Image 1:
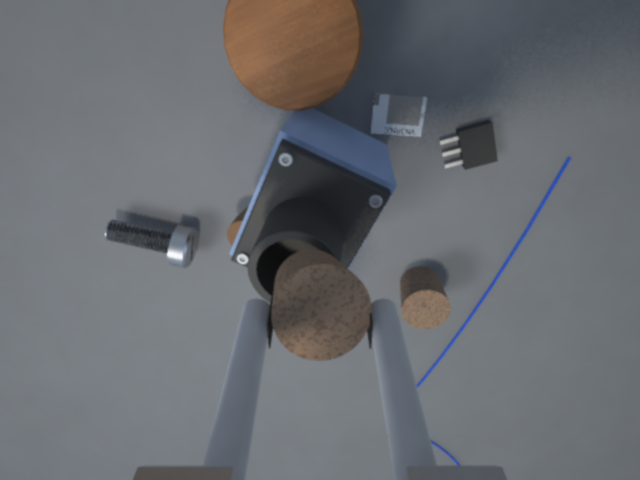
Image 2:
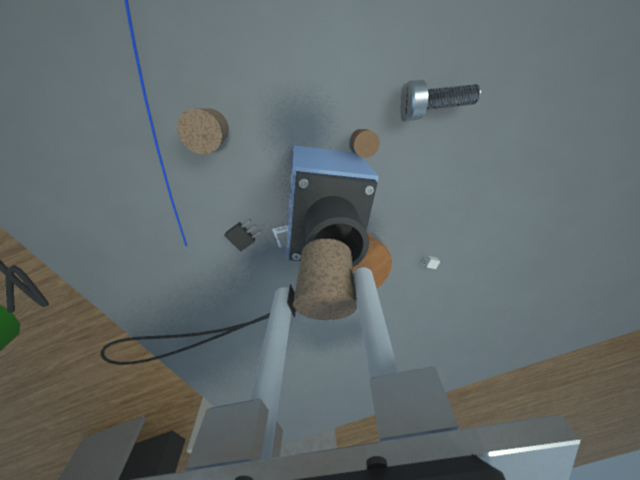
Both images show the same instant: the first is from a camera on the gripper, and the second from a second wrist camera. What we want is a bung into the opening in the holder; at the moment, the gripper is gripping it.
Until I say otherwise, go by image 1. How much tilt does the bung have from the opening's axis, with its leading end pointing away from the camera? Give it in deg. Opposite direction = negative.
20
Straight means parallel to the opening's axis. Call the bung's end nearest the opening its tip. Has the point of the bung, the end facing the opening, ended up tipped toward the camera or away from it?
Away from it
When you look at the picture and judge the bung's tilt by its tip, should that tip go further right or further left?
The tip should go further right.
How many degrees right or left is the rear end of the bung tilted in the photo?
8° right.
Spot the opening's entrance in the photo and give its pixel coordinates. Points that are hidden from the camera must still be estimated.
(293, 273)
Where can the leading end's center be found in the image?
(310, 284)
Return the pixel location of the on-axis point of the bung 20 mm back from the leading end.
(316, 300)
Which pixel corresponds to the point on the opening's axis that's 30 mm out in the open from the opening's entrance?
(282, 317)
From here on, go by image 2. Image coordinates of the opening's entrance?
(338, 246)
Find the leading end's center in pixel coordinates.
(326, 254)
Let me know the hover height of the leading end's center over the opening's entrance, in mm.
6.6
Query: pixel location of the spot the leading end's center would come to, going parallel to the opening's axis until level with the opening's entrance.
(325, 248)
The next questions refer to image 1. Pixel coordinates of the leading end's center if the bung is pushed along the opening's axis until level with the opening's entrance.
(312, 276)
